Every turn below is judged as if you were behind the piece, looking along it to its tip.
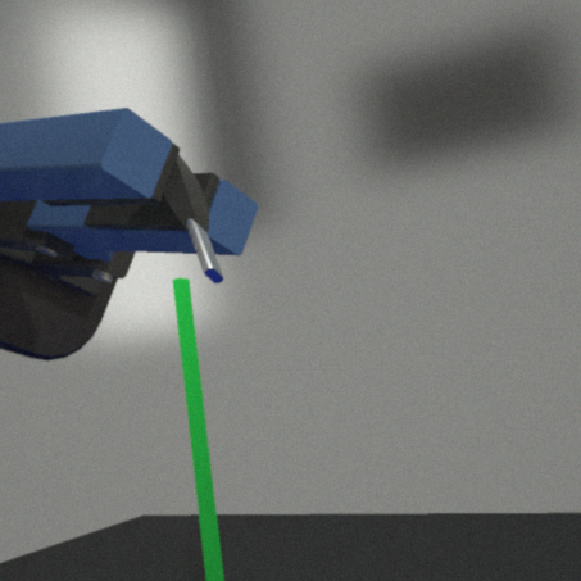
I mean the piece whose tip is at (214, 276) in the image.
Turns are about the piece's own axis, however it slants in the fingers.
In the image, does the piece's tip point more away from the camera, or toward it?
toward
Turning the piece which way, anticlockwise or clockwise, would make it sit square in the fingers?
clockwise
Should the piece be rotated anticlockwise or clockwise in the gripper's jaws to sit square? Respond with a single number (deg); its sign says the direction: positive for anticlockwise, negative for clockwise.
-10
